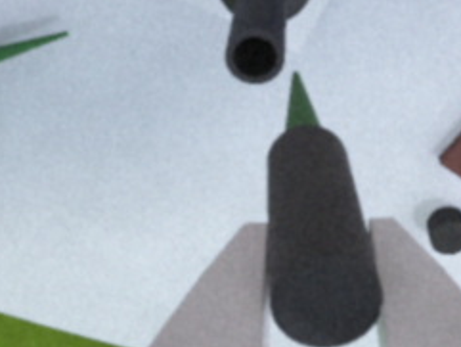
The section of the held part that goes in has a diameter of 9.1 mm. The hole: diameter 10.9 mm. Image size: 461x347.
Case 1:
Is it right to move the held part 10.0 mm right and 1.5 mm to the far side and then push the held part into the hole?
No. That move goes the wrong way. Tilt the held part's back end 8° to the far side, pivoting on its tip. Move the held part 10.0 mm left and 1.5 mm to the far side. Then guide it straight in.
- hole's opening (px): (254, 57)
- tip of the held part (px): (295, 74)
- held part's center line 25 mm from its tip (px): (300, 110)
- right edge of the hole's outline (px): (277, 58)
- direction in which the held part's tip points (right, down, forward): [-0.11, -0.34, 0.93]
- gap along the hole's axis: 12.2 mm
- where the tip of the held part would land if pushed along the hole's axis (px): (295, 53)
